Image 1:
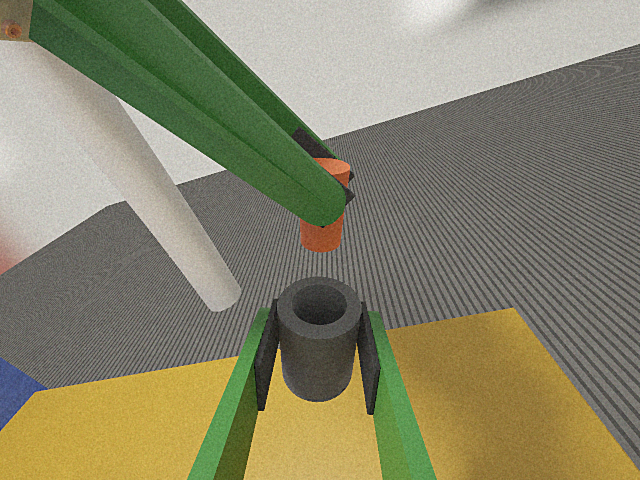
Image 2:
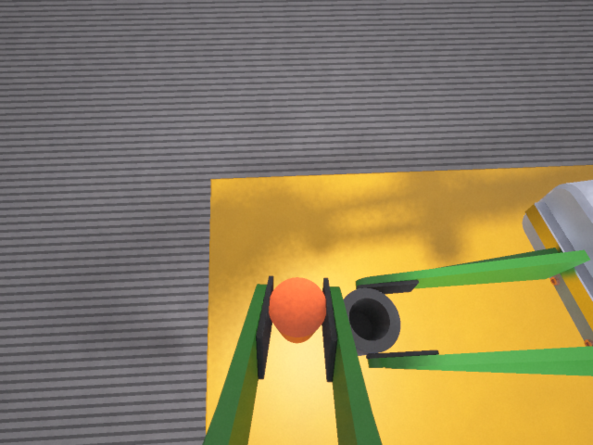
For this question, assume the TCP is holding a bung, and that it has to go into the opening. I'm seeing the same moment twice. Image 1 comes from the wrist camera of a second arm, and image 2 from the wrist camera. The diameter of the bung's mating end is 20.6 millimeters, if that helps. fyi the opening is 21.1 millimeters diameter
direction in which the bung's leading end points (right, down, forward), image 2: [-0.01, 0.50, 0.87]
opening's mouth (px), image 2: (369, 318)
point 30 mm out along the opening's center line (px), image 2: (386, 306)

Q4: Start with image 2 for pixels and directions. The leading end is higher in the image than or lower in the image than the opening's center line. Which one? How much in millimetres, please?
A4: lower, 2.2 mm
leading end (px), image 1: (320, 240)
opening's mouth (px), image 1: (319, 303)
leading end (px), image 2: (297, 321)
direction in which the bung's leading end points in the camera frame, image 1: [-0.04, 0.84, 0.55]
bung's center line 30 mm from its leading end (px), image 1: (323, 182)
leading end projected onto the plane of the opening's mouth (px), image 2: (297, 323)
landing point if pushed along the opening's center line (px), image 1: (320, 248)

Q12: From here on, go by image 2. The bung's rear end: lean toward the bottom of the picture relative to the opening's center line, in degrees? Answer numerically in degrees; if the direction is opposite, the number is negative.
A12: -1
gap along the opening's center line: 4.2 mm
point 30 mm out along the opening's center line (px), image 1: (321, 235)
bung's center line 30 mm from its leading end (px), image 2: (297, 309)
